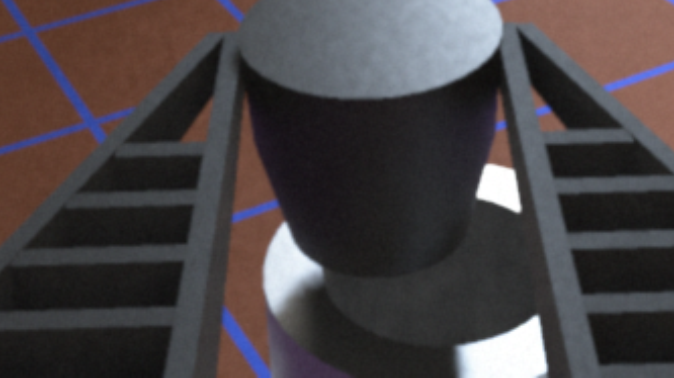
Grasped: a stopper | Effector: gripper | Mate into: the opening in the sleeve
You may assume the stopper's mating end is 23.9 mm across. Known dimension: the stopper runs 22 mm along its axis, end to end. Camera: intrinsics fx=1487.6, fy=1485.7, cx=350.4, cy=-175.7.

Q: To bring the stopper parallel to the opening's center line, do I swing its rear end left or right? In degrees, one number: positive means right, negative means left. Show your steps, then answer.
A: Bottom at (379, 219)
20 mm back along its center line: (370, 47)
If it were straight, that would be at (372, 47)
The difference has a component of 1.8 px left
At about 10.38 px/mm, that's 1.8 / 10.38 = 0.2 mm
Its rear end leans asin(0.2 / 20) = 1° that way, so its bottom points right
Answer: +1
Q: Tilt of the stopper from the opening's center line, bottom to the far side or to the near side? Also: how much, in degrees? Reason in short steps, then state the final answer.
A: If it were straight, the stopper would be seen about 53° from end-on
It's seen about 53° from end-on
Its rear end leans 53 - 53 = 0°
Answer: 0 degrees
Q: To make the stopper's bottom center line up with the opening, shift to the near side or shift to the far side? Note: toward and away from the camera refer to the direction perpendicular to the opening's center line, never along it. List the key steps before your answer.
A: Bottom at (379, 219), opening at (440, 264)
Gap along the axis ≈ 4.7 mm
Pushed straight in, it lands at (380, 257)
Its miss has a component of 7.9 px to the far side
Scale that way ≈ 6.29 px/mm
Offset = 7.9 / 6.29 = 1.3 mm
Answer: near side
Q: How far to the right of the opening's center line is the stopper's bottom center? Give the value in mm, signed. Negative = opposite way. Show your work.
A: Bottom at (379, 219), opening at (440, 264)
Gap along the axis ≈ 4.7 mm
Pushed straight in, it lands at (380, 257)
Its miss has a component of 59.9 px left
Scale that way ≈ 9.81 px/mm
Offset = 59.9 / 9.81 = 6.1 mm
Answer: -6.1
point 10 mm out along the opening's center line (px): (439, 181)
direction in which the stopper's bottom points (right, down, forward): [0.05, 0.93, 0.37]
